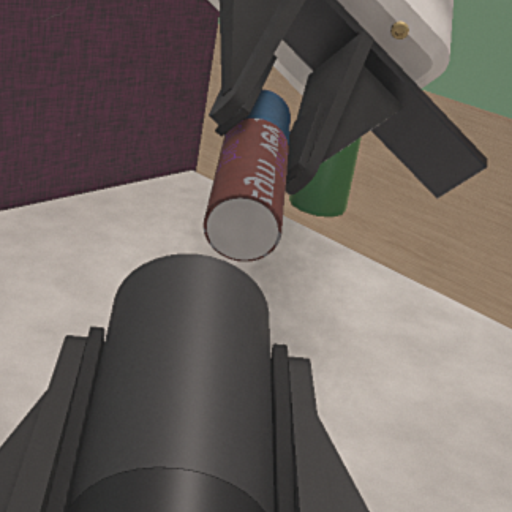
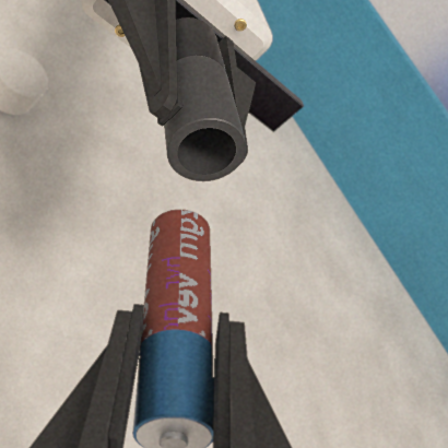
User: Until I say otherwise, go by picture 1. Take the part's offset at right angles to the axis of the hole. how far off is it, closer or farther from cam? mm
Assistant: farther, 7 mm
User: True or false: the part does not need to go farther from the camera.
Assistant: True
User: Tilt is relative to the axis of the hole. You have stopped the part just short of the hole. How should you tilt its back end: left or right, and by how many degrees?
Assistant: Left, 4°
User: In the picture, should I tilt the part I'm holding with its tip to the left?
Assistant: No
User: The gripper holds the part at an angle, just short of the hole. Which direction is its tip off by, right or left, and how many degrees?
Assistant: Left, 4 degrees
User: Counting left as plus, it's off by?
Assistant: -7 mm
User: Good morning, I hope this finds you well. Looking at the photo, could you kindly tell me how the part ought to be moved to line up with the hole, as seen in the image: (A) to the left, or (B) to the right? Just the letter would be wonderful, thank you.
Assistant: A
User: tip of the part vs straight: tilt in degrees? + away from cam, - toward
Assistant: -4°
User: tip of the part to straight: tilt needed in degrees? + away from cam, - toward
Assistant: +4°
